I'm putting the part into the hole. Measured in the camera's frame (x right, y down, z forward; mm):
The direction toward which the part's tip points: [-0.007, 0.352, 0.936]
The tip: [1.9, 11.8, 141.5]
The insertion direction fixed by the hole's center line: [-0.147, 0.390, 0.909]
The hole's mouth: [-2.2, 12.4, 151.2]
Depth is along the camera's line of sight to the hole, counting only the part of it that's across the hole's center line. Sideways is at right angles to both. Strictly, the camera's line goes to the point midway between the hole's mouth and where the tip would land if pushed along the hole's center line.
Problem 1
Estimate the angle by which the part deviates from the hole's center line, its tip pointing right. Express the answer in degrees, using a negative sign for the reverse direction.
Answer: 6

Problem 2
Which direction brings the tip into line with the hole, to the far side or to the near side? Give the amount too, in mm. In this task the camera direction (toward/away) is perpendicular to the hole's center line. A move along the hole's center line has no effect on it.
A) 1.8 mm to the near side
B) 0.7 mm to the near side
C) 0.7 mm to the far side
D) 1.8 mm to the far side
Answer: D

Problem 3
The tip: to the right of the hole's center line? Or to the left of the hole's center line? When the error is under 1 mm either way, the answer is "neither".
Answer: right

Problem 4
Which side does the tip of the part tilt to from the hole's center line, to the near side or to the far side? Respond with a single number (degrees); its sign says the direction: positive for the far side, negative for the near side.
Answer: 6
